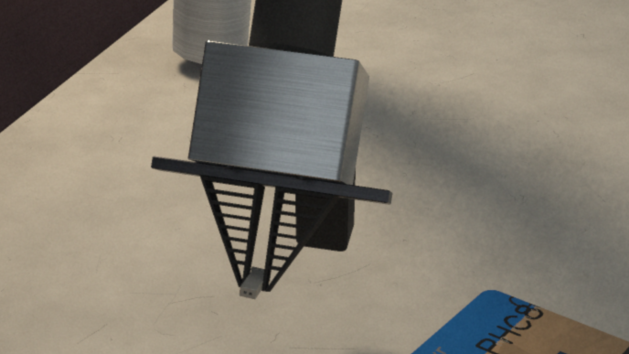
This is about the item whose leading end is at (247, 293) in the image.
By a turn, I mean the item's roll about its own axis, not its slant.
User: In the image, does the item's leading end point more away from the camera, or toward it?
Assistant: toward

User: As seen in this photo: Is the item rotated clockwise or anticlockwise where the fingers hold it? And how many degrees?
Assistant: 4° clockwise

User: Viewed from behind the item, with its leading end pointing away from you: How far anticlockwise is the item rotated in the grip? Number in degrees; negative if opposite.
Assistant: 4

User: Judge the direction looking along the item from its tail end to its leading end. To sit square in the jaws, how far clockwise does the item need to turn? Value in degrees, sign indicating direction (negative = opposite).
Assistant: 4
